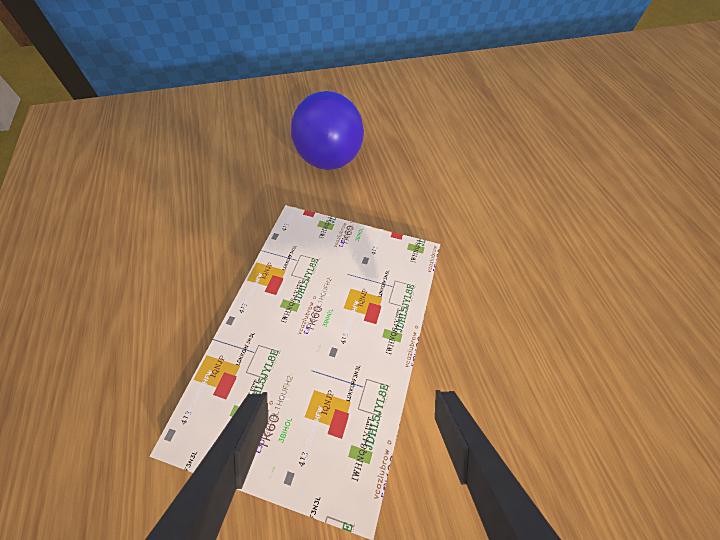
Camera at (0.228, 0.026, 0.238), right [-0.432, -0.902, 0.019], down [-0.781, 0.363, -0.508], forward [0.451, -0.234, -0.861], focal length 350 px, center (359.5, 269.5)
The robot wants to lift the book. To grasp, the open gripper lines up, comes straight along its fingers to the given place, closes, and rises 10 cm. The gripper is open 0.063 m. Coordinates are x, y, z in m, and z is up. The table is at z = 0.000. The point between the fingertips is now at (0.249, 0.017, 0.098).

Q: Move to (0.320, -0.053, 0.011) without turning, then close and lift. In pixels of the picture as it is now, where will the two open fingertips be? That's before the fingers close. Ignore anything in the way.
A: (354, 289) and (439, 289)

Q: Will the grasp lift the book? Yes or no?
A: No

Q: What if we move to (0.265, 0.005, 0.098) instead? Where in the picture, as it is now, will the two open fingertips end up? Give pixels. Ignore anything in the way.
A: (283, 354) and (437, 352)

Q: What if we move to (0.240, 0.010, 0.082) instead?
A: (298, 427) and (451, 425)

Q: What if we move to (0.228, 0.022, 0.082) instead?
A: (279, 471) and (442, 468)

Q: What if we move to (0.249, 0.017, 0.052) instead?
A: (287, 422) and (416, 420)
